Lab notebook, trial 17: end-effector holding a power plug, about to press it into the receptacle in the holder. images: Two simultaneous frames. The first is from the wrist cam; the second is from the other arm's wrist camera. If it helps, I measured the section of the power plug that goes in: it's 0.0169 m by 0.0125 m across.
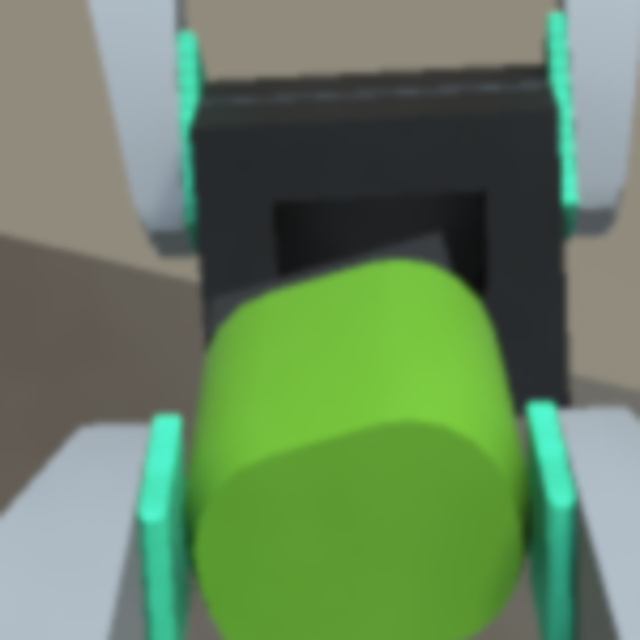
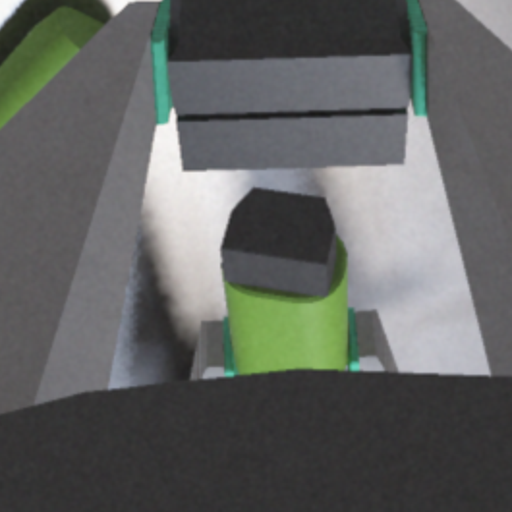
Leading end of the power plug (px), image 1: (351, 346)
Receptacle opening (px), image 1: (383, 274)
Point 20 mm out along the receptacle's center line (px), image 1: (383, 336)
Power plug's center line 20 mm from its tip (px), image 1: (354, 422)
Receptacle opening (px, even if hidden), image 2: (291, 95)
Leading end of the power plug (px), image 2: (281, 223)
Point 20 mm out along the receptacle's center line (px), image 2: (293, 179)
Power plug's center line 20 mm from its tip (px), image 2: (286, 290)
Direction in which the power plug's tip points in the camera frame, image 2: [-0.02, -0.67, -0.75]
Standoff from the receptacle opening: 29.2 mm
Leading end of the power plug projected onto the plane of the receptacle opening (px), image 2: (275, 105)
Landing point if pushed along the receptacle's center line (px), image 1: (355, 254)
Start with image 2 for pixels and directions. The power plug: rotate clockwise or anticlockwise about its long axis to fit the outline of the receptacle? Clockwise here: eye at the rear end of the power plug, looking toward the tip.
Clockwise
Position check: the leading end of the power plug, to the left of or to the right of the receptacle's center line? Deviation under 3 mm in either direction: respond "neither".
neither
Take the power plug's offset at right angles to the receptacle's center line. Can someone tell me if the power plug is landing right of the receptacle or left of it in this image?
It's landing left of it.
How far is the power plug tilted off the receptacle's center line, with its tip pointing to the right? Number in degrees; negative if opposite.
-1
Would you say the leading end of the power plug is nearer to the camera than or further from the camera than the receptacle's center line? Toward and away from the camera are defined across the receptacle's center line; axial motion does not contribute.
Nearer
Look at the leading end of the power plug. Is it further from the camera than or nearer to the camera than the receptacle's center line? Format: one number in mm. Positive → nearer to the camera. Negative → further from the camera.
1.7
